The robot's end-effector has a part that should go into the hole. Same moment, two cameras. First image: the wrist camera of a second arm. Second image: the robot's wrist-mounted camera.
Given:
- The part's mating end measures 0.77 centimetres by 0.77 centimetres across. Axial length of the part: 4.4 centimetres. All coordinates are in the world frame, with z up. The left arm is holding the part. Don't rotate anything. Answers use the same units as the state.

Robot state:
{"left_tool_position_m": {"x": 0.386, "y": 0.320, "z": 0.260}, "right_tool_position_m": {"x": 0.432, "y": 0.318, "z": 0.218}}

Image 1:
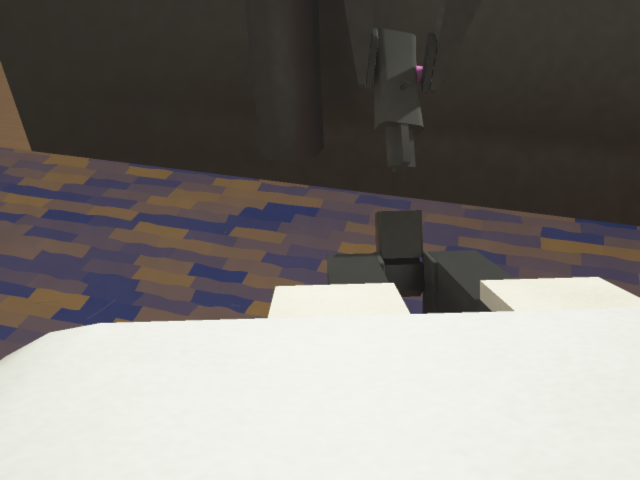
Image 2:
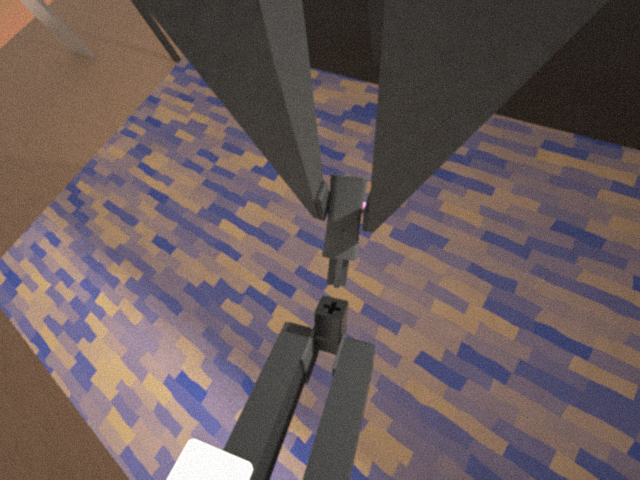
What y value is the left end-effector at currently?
0.320 m
